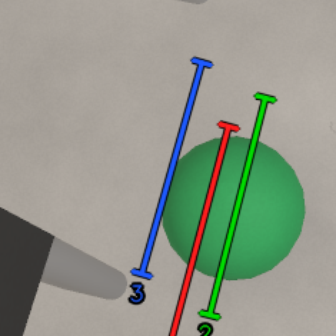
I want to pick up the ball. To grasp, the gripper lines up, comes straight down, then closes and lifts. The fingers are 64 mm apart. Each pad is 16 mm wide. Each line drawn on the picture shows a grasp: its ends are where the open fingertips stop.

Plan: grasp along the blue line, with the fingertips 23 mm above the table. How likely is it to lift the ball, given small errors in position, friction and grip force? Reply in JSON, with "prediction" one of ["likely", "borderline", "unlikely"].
{"prediction": "unlikely"}
